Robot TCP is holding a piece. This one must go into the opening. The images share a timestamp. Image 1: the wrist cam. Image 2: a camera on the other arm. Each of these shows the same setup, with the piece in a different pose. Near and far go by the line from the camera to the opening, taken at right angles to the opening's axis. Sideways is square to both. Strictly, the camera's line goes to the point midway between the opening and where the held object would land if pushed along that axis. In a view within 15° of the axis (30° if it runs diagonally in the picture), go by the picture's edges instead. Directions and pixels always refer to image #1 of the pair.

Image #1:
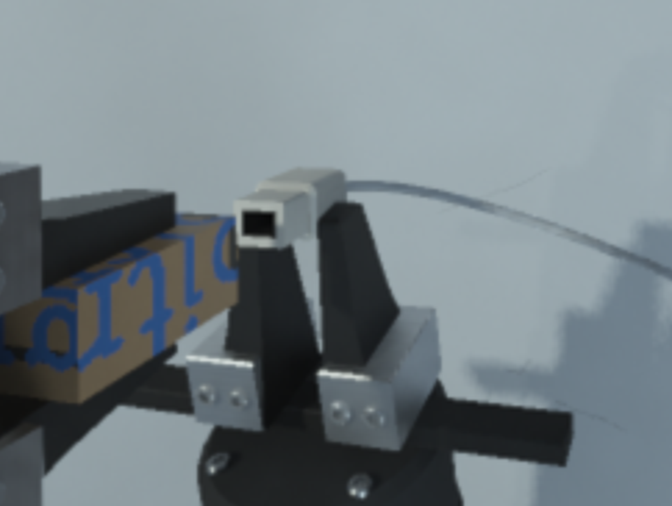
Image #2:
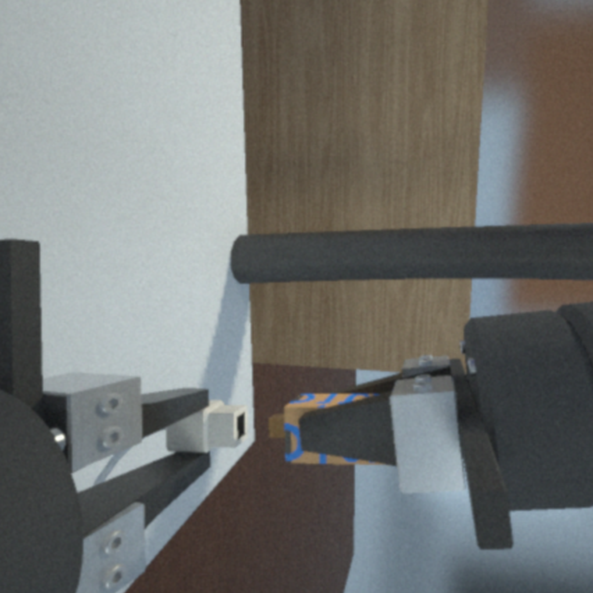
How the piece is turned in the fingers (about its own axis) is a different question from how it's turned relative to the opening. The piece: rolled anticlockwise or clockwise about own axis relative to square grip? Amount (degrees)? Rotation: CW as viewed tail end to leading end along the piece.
0.0 degrees
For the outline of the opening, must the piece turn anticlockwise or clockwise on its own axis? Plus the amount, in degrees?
0.0 degrees

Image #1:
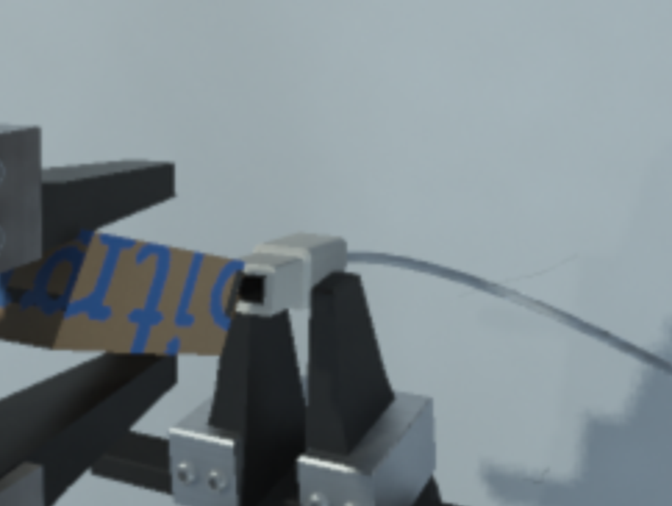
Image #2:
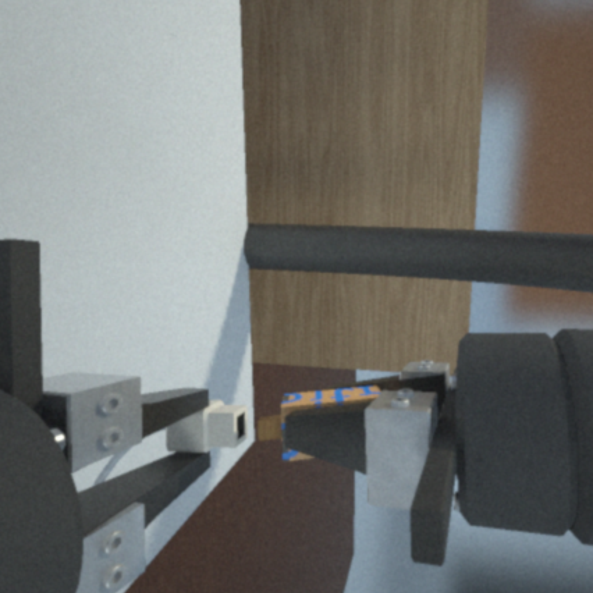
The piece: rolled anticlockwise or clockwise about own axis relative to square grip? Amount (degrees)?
0.2 degrees anticlockwise
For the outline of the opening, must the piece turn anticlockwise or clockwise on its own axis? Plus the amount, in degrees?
0.3 degrees clockwise

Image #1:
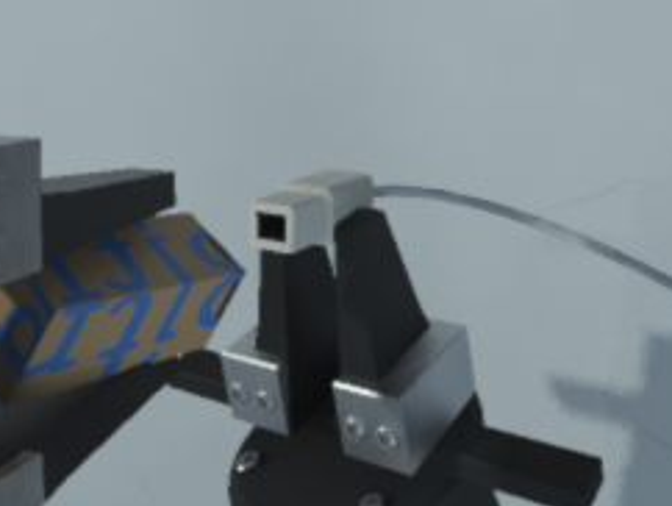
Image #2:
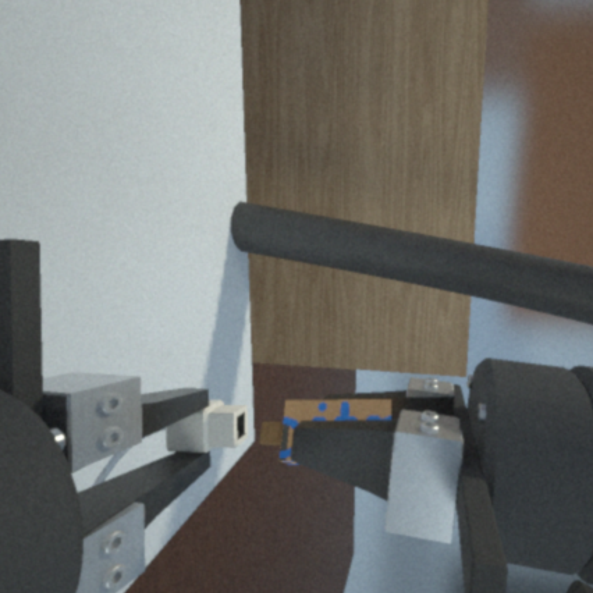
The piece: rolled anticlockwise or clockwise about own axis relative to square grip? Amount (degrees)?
28.6 degrees clockwise
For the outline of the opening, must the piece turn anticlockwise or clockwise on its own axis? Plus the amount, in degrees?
28.5 degrees anticlockwise

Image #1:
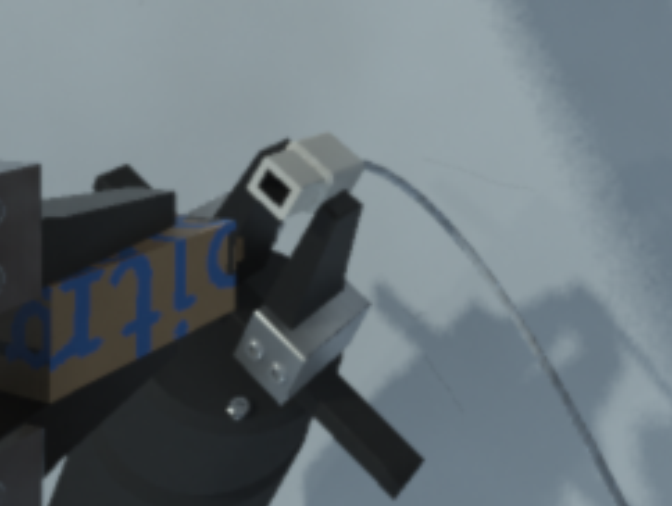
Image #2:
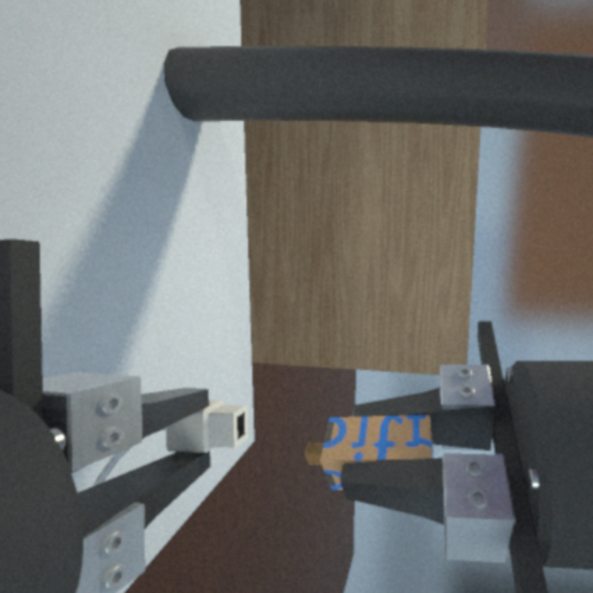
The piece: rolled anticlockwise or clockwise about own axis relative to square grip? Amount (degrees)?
0.0 degrees
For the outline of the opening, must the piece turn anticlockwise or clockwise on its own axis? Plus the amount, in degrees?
35.1 degrees clockwise
